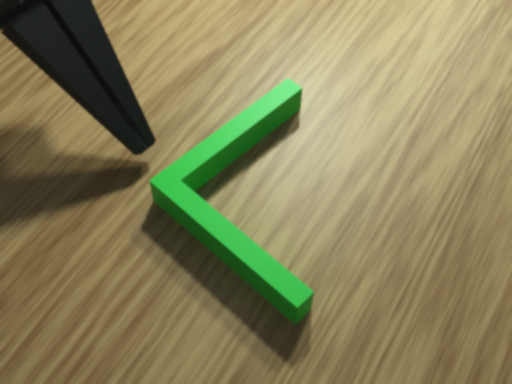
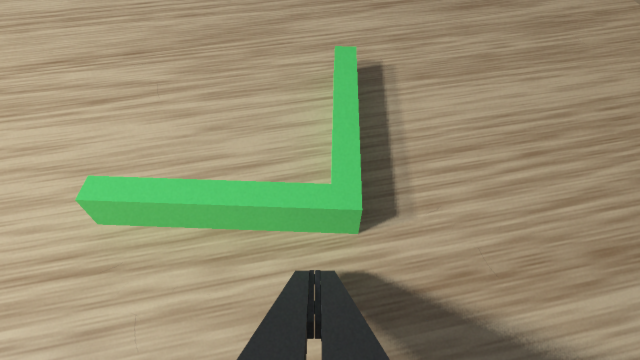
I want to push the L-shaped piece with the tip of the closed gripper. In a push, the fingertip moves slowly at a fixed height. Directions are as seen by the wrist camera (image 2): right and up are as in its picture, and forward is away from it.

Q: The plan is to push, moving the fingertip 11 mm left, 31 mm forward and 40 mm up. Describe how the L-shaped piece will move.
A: It slides along with almost no turn.

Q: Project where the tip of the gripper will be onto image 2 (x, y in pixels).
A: (295, 184)

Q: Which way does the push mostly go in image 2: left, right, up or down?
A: up

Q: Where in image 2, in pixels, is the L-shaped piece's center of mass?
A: (286, 160)

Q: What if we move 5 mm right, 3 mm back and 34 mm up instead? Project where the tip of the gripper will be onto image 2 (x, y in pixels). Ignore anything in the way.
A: (326, 200)
